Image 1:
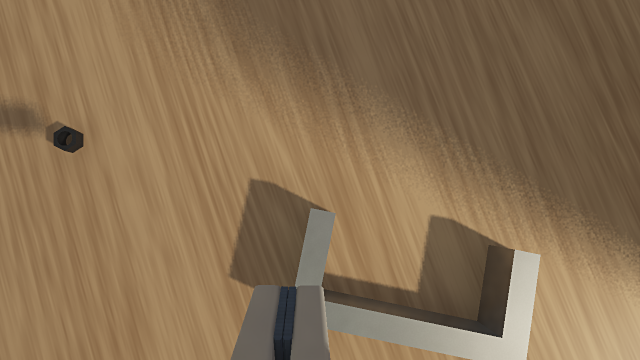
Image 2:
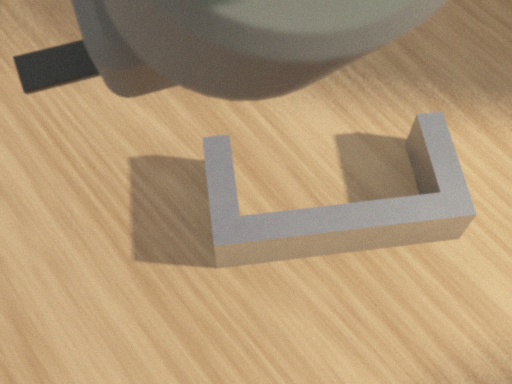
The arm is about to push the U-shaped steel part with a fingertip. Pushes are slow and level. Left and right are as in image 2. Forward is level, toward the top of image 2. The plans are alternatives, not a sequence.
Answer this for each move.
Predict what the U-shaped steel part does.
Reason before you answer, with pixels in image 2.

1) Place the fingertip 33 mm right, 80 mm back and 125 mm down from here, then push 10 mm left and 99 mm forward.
Center of mass: (335, 206)
Path: (271, 333) to (252, 172)
Looking along the push, its line passes 46 mm left of the center of mass.
Pushing on the left turns it clockwise.
Answer: It slides, and turns clockwise by about 35° (seen from above).

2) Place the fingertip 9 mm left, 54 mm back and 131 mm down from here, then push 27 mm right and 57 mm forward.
Center of mass: (335, 206)
Path: (195, 290) to (244, 201)
Looking along the push, its line passes 52 mm left of the center of mass.
Pushing on the left turns it clockwise.
Answer: It slides, and turns clockwise by about 25° (seen from above).

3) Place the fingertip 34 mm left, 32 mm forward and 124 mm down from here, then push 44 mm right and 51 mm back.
Center of mass: (335, 206)
Path: (160, 153) to (231, 228)
Looking along the push, its line passes 55 mm right of the center of mass.
Pushing on the right turns it counterclockwise.
Answer: It slides, and turns counterclockwise by about 15° (seen from above).
